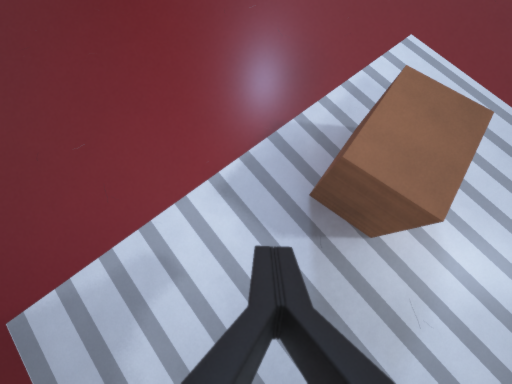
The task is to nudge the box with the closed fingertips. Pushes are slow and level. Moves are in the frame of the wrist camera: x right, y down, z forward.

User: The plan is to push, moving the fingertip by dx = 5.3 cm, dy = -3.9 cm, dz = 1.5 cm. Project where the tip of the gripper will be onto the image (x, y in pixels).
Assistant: (383, 168)

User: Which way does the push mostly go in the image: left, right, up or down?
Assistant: right

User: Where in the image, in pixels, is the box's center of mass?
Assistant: (386, 160)

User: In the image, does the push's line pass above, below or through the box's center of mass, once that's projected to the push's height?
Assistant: Through it

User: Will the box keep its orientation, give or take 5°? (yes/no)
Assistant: yes
